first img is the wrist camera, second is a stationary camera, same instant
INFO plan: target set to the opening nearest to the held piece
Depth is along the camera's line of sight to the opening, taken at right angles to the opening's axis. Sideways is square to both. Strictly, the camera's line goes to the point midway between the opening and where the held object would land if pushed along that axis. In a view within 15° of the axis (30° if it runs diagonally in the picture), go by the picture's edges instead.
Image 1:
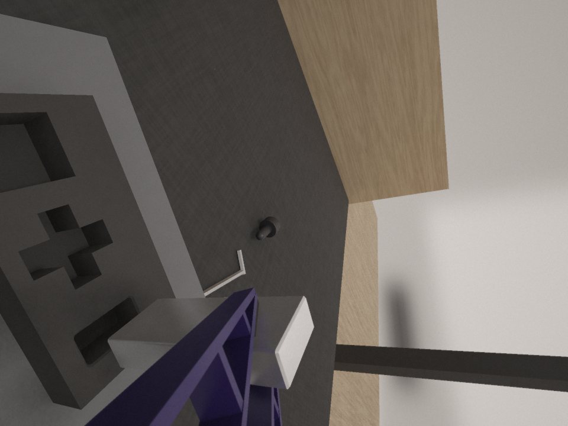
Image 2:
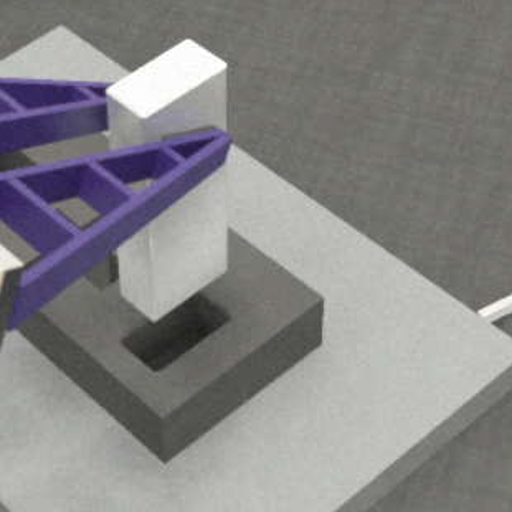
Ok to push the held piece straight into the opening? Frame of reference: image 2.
Yes. It's lined up and straight, so guide it straight in.
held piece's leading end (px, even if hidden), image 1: [140, 330]
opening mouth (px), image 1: [112, 328]
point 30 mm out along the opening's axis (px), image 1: [158, 330]
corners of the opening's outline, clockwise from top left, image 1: [73, 336], [131, 296], [142, 322], [89, 366]
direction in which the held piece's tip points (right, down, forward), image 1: [-0.90, 0.14, 0.42]
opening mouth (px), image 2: [175, 328]
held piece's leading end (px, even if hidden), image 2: [174, 282]
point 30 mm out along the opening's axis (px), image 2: [172, 254]
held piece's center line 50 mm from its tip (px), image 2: [169, 148]
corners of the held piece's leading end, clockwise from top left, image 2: [122, 295], [193, 246], [225, 270], [154, 321]
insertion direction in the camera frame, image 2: [0.10, 0.74, 0.67]
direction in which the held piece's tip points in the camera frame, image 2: [0.10, 0.74, 0.67]
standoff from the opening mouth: 18.9 mm
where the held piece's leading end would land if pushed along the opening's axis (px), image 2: [175, 328]
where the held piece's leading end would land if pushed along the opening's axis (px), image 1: [112, 328]
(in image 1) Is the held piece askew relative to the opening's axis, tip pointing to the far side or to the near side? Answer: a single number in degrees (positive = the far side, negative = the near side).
0
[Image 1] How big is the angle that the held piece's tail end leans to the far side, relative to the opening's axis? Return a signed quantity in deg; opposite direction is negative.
0
